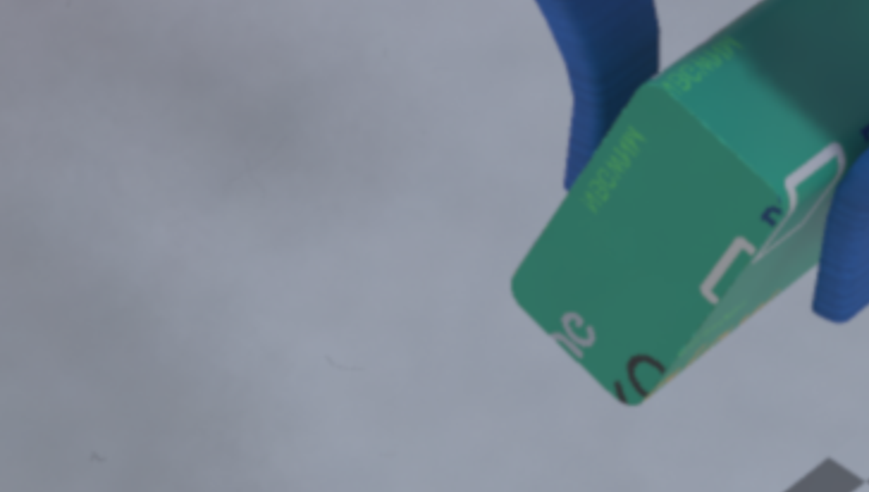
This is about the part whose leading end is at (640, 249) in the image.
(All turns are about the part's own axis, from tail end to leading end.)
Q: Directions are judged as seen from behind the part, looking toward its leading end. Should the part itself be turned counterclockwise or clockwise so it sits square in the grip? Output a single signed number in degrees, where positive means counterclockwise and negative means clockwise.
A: -22.4

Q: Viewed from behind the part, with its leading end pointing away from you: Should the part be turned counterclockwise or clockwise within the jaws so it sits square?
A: clockwise

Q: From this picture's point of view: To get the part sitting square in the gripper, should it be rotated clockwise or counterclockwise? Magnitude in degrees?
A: 22.4 degrees counterclockwise

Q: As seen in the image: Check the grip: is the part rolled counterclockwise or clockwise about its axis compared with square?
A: clockwise

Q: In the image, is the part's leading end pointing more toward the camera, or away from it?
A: toward
